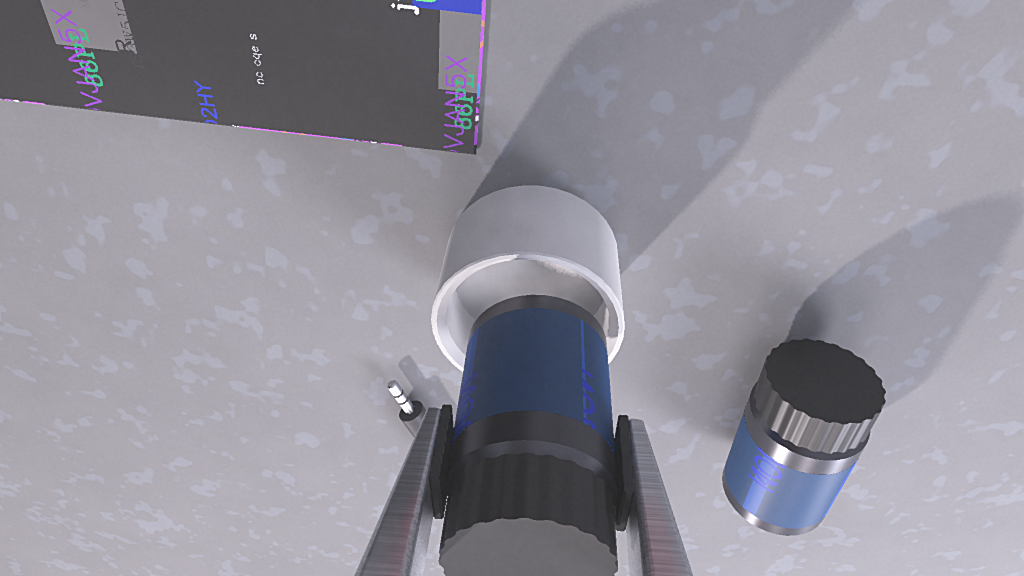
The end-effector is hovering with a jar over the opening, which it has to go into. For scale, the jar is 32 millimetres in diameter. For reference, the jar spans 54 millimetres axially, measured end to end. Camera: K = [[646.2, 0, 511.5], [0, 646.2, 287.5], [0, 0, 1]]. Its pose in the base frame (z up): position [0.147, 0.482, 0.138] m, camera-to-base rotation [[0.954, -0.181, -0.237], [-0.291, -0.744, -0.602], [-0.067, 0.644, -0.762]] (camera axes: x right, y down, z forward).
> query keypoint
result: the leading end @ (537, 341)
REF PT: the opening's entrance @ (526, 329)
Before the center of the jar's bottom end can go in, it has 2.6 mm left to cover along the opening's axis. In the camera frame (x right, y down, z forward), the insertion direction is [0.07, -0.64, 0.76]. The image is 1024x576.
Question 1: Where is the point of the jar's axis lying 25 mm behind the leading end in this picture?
(533, 427)
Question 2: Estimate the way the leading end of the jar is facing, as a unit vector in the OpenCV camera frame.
[0.06, -0.64, 0.76]
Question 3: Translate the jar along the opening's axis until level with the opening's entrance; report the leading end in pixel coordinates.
(537, 333)
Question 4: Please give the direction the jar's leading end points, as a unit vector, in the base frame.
[-0.01, 0.00, -1.00]
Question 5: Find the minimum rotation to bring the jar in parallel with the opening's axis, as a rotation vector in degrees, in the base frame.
[0, 0, 0]
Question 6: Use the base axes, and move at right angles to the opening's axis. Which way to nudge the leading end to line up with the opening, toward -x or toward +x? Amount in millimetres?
2.2 mm -x
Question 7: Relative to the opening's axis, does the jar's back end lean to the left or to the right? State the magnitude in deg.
0°
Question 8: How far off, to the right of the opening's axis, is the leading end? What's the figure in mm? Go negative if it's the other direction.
+2.6
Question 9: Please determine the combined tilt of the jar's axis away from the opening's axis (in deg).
0
